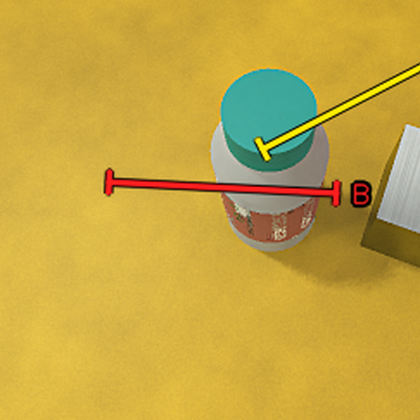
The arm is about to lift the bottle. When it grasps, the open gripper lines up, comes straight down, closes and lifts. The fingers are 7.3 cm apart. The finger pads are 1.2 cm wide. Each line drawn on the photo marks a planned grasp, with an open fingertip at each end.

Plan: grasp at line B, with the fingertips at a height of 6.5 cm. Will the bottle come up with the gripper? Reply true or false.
false
